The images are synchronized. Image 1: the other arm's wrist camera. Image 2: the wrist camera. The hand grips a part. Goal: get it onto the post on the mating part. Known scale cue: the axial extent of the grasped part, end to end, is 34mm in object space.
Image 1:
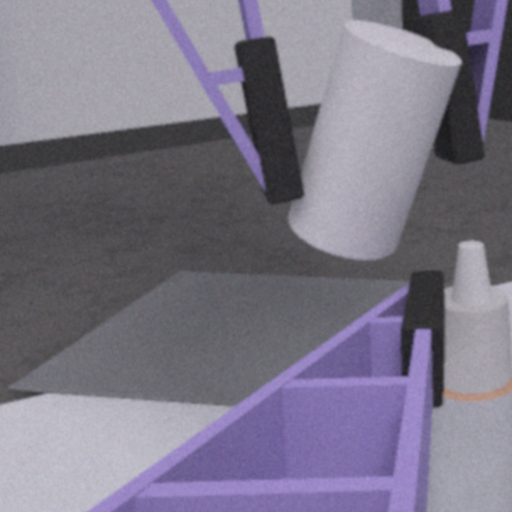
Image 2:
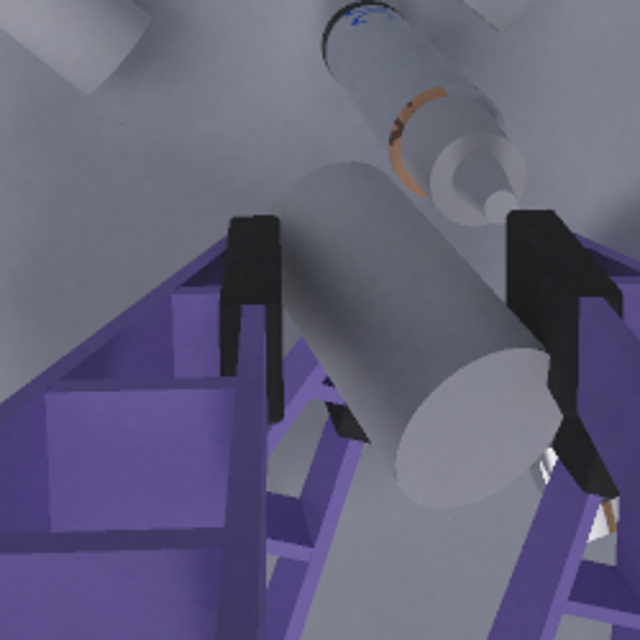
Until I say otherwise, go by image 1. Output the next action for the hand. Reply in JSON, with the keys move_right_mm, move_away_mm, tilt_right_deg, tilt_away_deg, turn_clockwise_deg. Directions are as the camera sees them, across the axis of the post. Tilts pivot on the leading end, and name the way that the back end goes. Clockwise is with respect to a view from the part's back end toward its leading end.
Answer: {"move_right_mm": 22.1, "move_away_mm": 5.3, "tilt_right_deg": -19, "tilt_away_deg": 9, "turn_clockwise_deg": 0}
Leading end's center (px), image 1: (343, 230)
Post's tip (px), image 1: (471, 245)
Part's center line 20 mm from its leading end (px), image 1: (378, 123)
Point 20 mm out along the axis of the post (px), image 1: (469, 135)
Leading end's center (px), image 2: (329, 229)
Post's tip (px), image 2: (501, 207)
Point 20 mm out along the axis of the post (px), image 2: (557, 275)
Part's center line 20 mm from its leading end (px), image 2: (412, 336)
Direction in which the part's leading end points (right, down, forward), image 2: [-0.41, -0.41, 0.81]
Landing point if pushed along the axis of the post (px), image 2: (322, 212)
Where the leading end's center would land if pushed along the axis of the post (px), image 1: (345, 260)
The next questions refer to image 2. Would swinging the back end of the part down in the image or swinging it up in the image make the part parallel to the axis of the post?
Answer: Up
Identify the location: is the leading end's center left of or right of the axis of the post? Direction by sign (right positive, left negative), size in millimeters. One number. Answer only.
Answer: -22.7
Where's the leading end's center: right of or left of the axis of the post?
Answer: Left
